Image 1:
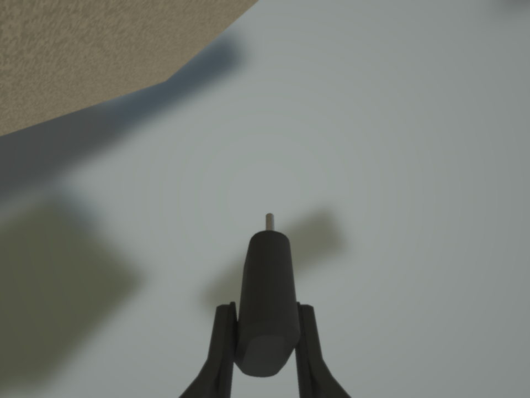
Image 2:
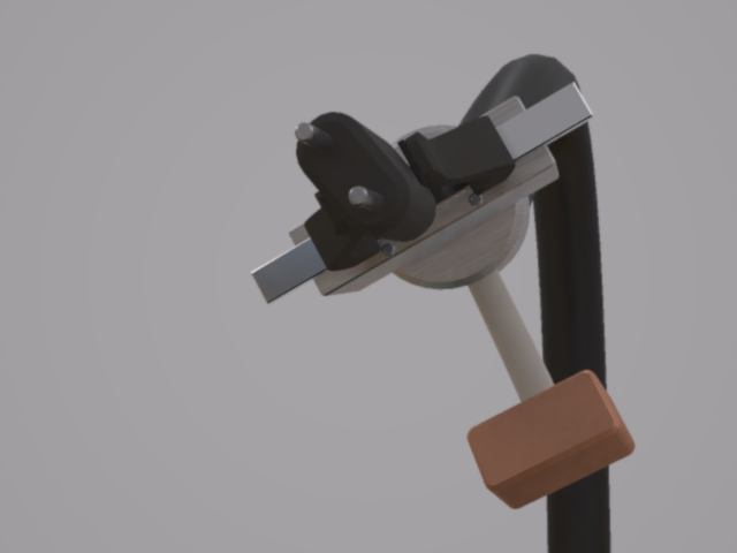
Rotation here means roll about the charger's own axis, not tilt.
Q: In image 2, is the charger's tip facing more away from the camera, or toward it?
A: toward

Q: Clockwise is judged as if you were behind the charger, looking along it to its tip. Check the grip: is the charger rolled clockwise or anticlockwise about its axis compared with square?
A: clockwise

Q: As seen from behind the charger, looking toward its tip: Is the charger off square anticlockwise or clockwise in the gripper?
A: clockwise
